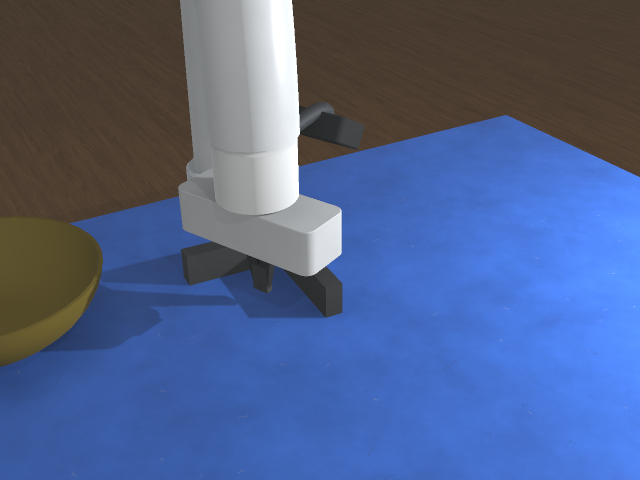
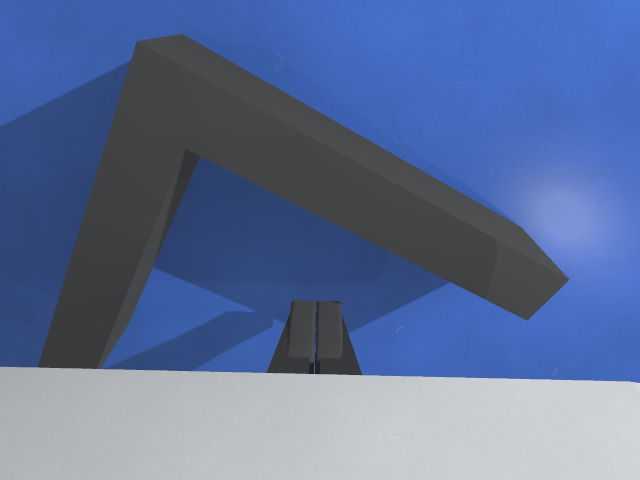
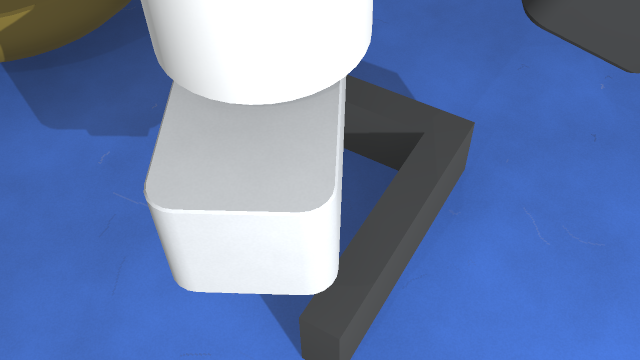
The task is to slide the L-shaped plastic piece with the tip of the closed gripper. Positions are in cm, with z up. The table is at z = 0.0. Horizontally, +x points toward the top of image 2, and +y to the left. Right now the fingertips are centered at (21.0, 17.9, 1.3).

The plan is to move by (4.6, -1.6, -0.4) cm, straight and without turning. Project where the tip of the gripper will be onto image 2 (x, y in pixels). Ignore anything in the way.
(372, 173)

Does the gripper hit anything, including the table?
Yes
